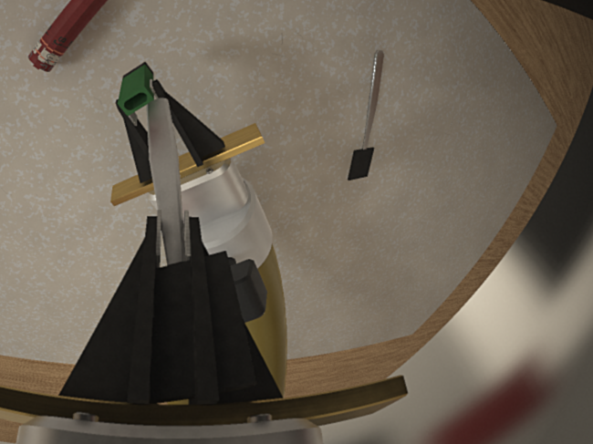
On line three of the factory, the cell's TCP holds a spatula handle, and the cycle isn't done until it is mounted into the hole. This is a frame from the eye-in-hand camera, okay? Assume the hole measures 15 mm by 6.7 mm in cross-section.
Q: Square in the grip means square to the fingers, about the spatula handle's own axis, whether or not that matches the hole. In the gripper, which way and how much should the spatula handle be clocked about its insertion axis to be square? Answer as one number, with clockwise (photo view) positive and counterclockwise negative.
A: 18°
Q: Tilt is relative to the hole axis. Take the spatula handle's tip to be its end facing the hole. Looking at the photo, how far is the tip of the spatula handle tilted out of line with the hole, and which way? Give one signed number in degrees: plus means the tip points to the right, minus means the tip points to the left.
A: -2°
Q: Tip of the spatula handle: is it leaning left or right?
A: Left.
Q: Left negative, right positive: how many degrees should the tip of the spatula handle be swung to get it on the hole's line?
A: 2°
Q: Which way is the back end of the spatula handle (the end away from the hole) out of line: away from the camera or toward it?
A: Toward it
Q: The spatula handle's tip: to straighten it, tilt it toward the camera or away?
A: Toward, by 2°.
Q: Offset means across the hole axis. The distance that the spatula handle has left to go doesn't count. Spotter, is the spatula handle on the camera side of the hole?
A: Yes
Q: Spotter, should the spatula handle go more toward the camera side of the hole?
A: No
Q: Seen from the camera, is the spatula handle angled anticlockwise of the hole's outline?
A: No
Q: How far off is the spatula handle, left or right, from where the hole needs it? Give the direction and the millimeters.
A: 12 mm right
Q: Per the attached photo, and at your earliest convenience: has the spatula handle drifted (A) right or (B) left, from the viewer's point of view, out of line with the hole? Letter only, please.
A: A
